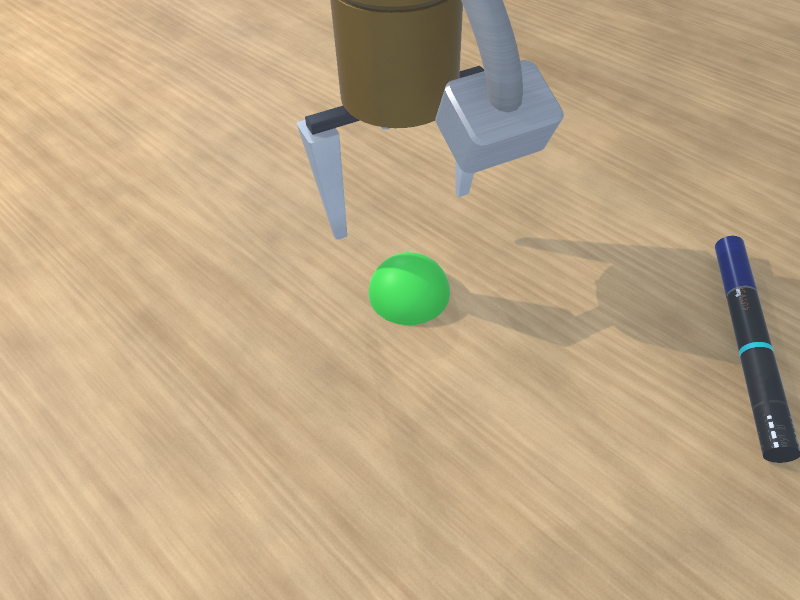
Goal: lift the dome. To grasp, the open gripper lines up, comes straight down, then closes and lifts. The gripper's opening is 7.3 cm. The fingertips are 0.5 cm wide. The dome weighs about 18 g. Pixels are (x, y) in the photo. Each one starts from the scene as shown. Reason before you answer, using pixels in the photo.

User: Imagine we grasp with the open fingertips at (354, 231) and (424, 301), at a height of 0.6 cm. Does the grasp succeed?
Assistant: Way in: a finger hits the dome at (425, 287).
Answer: No.

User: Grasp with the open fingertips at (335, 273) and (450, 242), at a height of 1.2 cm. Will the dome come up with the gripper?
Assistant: Way in: clear.
The fingers overlap it by 0.5 cm from their tips.
They only catch its edge, so the first finger pushes it aside.
Answer: No
